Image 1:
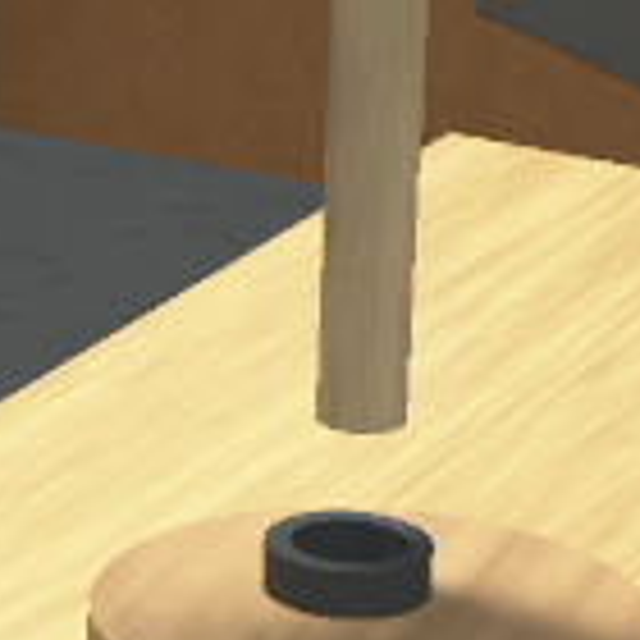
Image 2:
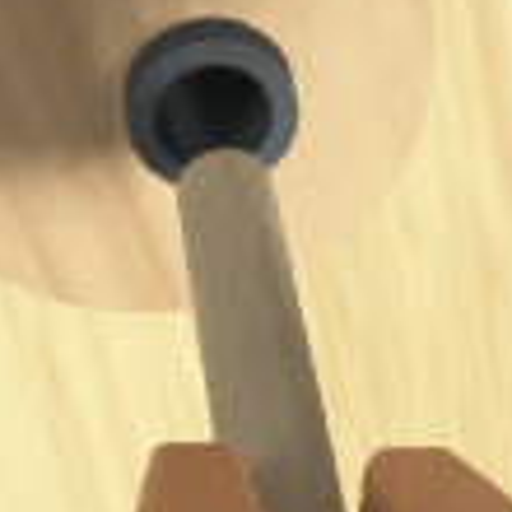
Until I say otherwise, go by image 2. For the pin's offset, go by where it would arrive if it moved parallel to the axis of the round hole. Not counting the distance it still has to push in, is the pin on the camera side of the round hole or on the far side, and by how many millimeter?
On the far side, 1 mm.
